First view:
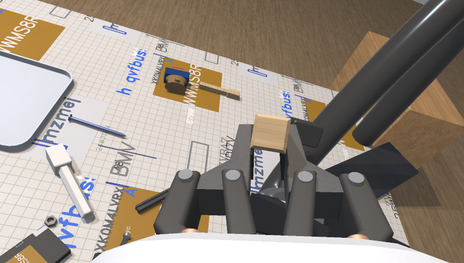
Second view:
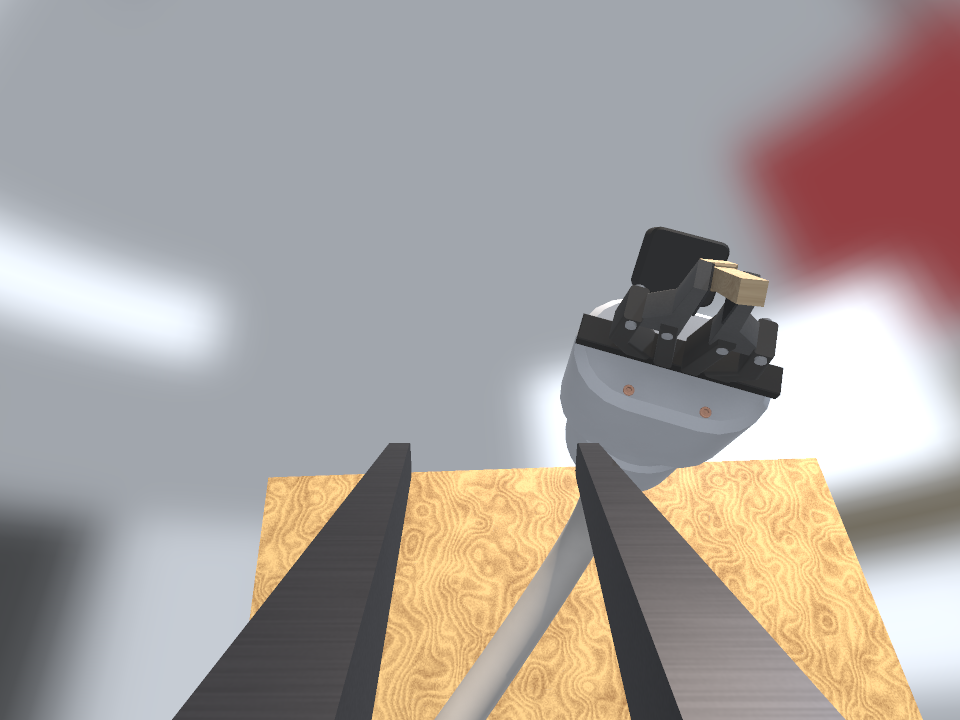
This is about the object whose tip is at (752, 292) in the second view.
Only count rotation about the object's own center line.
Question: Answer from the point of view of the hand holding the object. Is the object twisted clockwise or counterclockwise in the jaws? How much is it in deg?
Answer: clockwise, 9°
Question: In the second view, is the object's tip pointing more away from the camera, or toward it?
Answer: toward
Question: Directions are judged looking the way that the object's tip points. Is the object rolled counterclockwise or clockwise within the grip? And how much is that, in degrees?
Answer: clockwise, 9°
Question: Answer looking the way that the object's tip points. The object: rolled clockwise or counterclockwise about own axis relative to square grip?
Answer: clockwise
